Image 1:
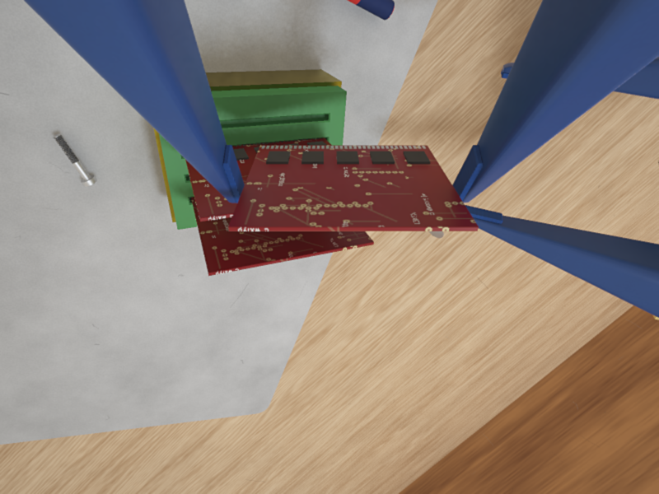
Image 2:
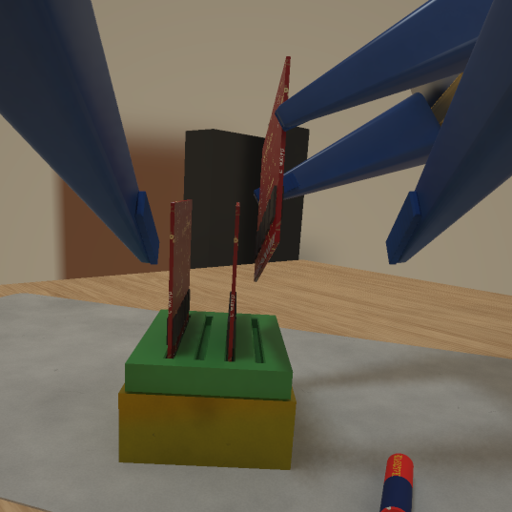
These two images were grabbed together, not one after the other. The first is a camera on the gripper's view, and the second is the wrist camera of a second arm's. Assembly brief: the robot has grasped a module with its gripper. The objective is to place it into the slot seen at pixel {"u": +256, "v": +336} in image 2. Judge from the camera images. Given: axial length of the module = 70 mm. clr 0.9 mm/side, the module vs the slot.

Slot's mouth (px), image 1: [258, 122]
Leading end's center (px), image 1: [343, 147]
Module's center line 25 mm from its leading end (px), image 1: [346, 169]
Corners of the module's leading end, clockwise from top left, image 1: [263, 145], [423, 145], [423, 148], [264, 148]
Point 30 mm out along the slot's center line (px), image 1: [274, 144]
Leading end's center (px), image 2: [264, 265]
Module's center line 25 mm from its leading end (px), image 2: [267, 208]
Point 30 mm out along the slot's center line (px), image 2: [260, 276]
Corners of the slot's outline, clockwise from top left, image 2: [251, 317], [257, 317], [264, 362], [255, 362]
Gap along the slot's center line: 39.7 mm
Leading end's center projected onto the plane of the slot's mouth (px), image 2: [258, 355]
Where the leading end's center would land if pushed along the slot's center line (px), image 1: [313, 119]
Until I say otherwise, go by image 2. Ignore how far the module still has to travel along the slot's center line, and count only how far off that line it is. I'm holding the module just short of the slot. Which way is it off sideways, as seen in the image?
Right.
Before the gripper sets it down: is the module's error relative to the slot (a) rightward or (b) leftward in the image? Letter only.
a
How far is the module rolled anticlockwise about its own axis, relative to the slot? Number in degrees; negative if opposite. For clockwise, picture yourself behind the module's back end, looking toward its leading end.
+3
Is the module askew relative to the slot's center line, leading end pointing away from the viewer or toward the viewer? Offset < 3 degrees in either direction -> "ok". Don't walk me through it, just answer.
Toward
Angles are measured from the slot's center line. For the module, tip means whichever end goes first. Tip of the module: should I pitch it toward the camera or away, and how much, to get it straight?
Away, 21°
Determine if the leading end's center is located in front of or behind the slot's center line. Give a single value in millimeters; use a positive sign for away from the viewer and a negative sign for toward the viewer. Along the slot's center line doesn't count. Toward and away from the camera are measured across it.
-28.9
